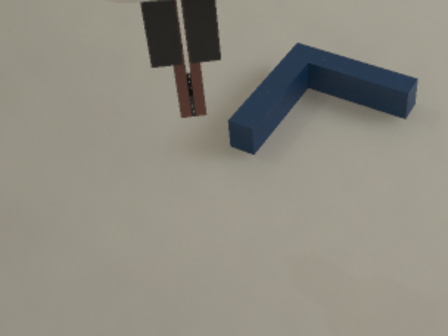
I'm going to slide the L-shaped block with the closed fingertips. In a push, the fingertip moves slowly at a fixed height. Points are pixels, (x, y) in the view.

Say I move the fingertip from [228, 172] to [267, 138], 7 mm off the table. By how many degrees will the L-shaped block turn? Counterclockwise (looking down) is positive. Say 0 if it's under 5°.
0
